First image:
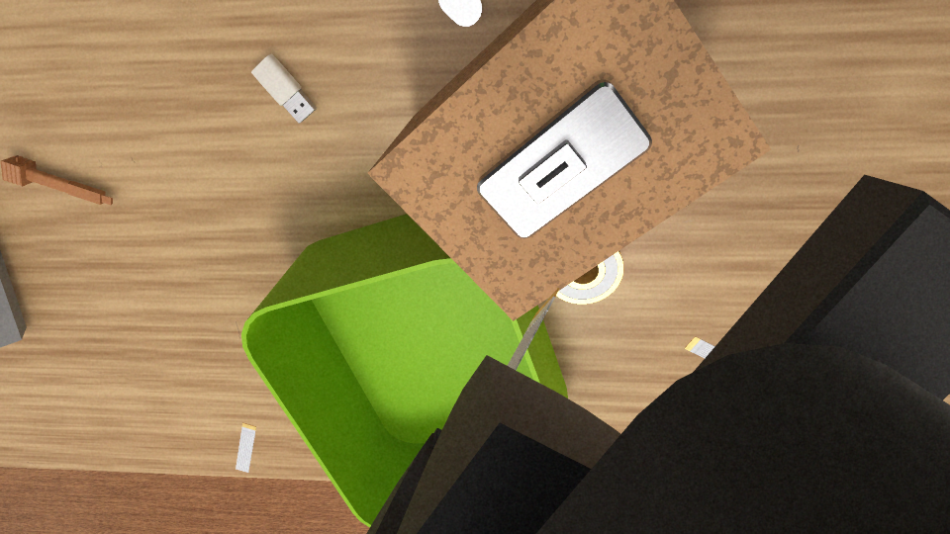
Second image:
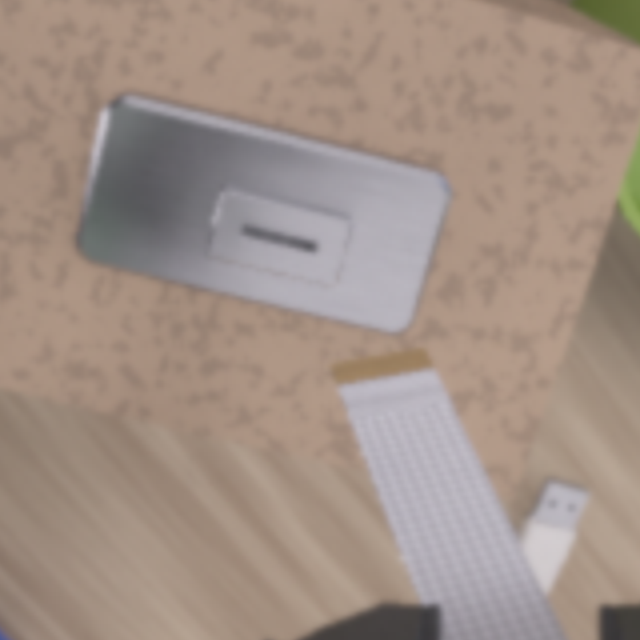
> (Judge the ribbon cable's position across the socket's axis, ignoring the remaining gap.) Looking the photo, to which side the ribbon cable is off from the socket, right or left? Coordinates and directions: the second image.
Right

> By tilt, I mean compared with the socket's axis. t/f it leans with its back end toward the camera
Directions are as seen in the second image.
false

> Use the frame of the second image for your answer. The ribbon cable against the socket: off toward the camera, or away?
toward the camera

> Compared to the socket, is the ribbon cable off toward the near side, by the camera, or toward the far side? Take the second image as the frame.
Toward the near side, 4.4 mm.

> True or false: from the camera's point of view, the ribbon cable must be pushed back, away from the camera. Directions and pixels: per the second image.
True

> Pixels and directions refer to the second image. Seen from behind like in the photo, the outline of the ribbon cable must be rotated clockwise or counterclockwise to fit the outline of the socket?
clockwise

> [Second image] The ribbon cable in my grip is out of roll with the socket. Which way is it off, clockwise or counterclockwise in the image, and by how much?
Counterclockwise, by 19°.

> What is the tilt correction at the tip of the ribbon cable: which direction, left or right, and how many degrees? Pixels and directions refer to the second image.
Right, 11°
